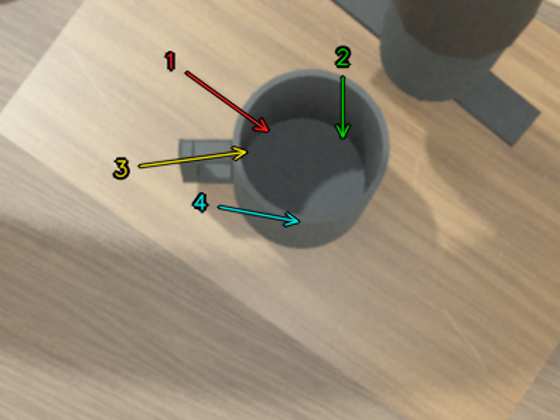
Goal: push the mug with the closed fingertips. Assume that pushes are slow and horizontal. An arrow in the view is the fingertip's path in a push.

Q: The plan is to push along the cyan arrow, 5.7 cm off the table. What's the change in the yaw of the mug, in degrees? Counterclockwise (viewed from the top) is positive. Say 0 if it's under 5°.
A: 28
